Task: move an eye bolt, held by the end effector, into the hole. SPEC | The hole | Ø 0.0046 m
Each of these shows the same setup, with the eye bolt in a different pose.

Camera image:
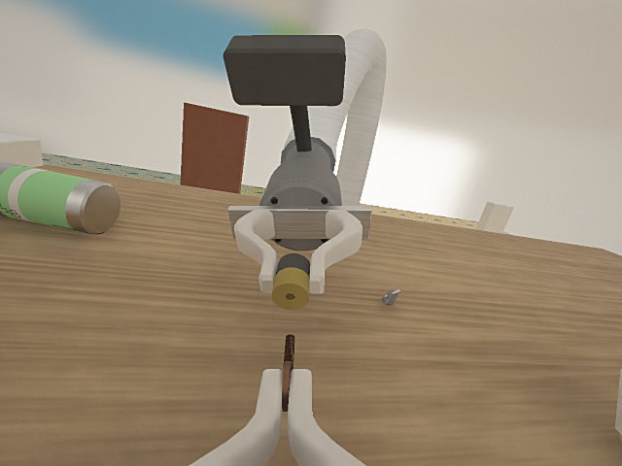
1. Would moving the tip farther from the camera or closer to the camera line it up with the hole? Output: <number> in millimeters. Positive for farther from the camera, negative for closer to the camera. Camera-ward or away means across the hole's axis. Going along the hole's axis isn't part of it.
1.1
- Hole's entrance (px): (290, 297)
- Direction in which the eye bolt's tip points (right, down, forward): [0.00, -0.55, 0.83]

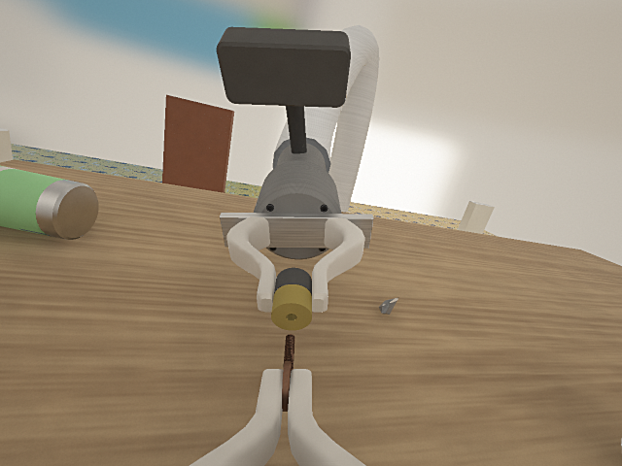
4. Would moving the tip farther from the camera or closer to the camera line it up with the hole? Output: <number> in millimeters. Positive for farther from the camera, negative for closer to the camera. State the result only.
0.0
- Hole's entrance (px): (291, 317)
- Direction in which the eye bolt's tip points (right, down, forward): [0.00, -0.55, 0.83]

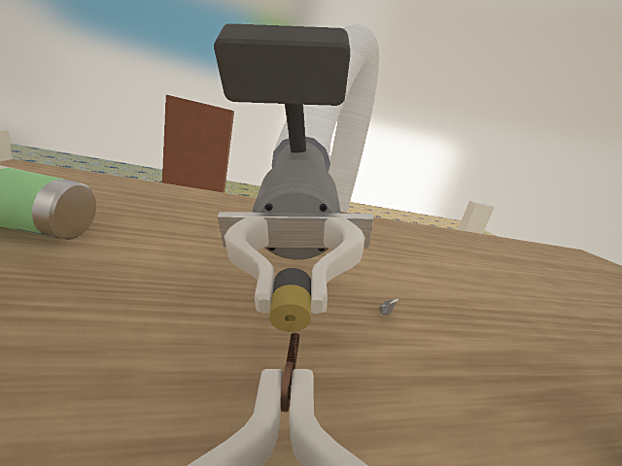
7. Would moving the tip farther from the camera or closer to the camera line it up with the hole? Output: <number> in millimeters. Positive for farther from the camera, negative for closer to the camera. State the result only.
0.3
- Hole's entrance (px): (290, 318)
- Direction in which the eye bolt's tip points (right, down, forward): [0.09, -0.62, 0.78]

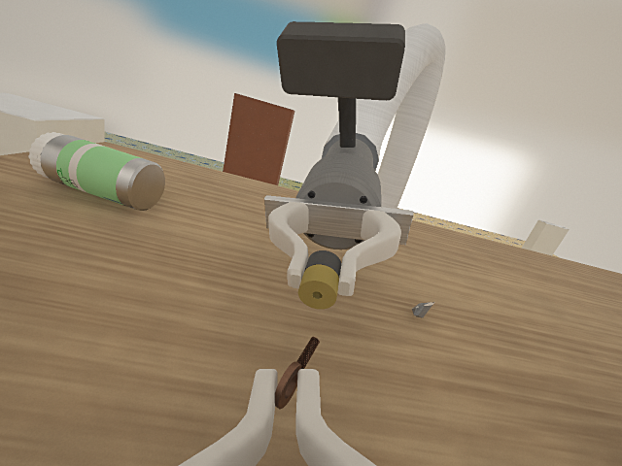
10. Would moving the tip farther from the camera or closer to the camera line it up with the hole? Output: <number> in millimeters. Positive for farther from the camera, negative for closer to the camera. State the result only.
-2.2
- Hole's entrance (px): (317, 295)
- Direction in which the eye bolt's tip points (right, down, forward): [0.49, -0.54, 0.68]

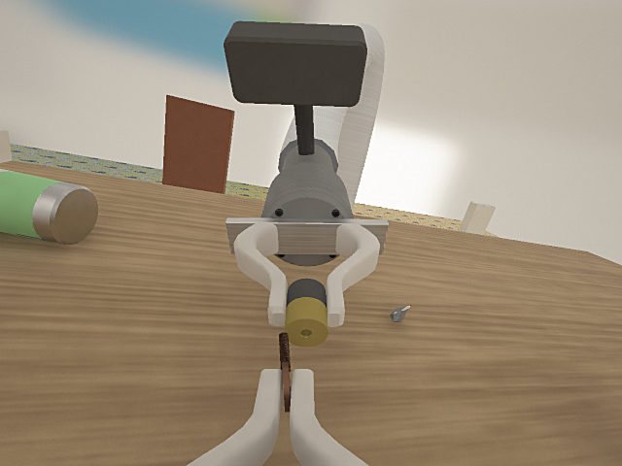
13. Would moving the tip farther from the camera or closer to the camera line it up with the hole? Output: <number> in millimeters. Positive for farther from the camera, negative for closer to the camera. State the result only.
-0.6
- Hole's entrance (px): (306, 333)
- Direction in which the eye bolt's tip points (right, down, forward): [-0.13, -0.64, 0.76]

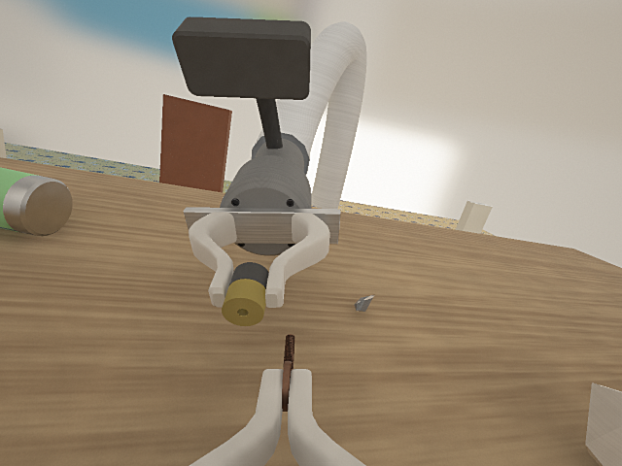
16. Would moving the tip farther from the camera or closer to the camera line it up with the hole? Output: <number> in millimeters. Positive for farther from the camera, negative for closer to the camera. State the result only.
-0.4
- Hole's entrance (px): (242, 312)
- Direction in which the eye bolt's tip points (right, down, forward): [0.00, -0.55, 0.83]

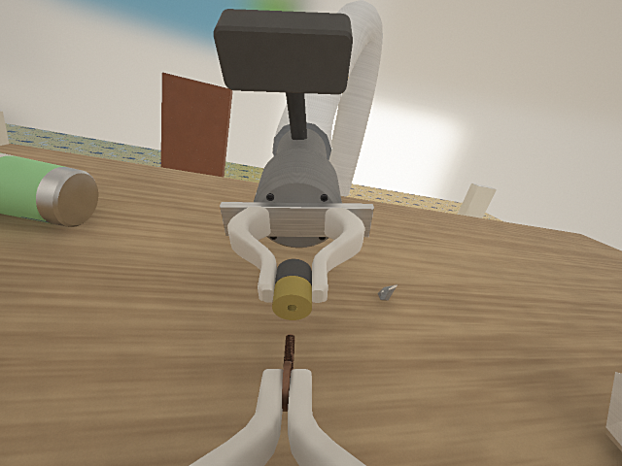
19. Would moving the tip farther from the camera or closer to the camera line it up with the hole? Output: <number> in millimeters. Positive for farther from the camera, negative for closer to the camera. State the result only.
-0.1
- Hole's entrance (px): (292, 308)
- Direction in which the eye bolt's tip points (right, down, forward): [0.00, -0.55, 0.83]

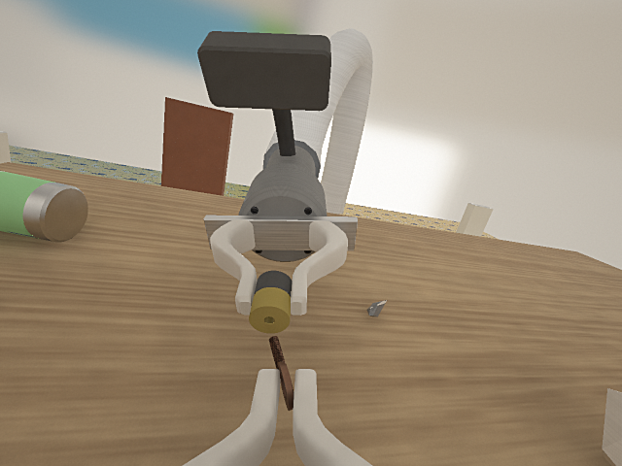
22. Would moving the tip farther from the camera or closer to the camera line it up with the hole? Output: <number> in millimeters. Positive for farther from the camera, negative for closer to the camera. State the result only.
1.7
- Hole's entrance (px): (269, 320)
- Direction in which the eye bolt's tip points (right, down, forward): [-0.33, -0.53, 0.78]
